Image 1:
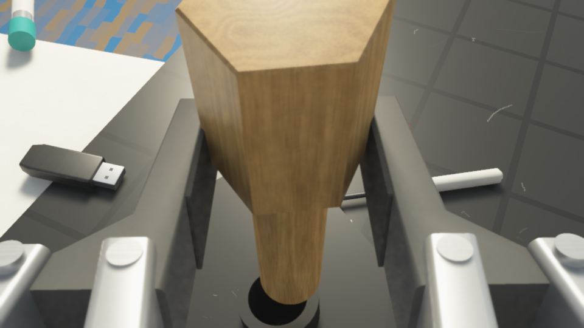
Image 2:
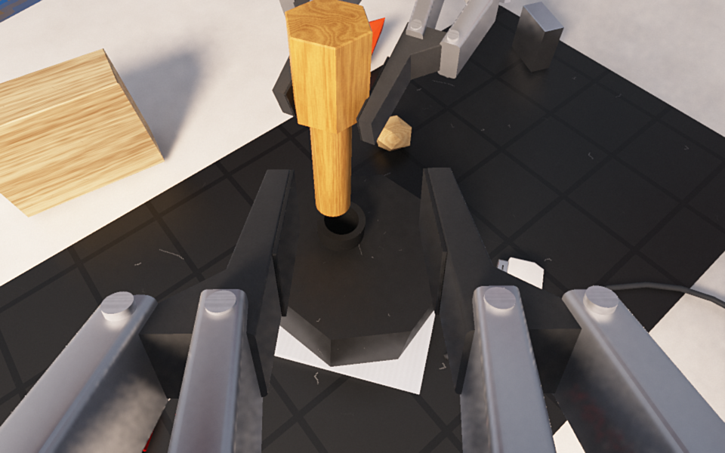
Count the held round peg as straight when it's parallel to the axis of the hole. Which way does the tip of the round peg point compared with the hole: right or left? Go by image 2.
Right
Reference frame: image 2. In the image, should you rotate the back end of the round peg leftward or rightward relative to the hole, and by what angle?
Rightward, 2°
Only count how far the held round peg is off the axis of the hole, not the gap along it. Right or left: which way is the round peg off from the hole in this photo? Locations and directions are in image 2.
It's off to the left.
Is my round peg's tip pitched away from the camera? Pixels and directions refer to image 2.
No.
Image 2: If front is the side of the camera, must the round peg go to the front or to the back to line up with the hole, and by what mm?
To the front, 1.6 mm.
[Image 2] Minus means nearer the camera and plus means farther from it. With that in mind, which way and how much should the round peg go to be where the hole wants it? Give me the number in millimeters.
-1.6 mm
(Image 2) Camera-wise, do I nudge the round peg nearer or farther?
nearer
